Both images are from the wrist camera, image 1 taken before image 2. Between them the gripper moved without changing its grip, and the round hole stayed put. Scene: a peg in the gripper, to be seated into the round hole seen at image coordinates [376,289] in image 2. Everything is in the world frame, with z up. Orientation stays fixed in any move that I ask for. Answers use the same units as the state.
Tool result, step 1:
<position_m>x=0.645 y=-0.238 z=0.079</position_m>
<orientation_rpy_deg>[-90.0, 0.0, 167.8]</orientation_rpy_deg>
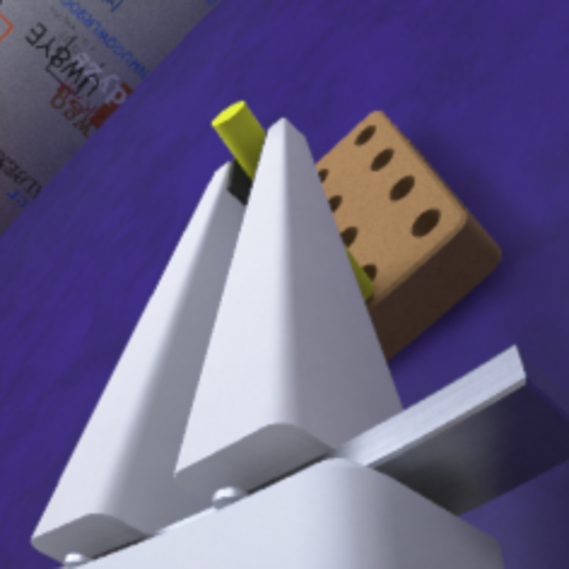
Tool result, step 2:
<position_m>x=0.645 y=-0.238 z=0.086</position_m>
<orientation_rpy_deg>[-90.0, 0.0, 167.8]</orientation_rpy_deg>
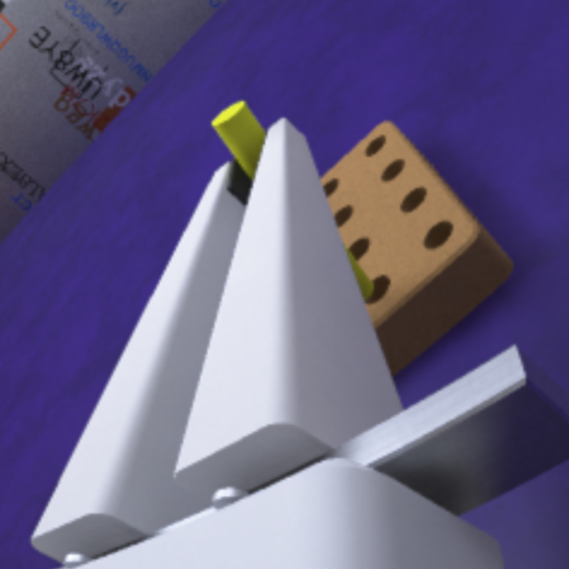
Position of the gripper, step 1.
x=0.645 y=-0.238 z=0.079

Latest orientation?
[-90.0, 0.0, 167.8]
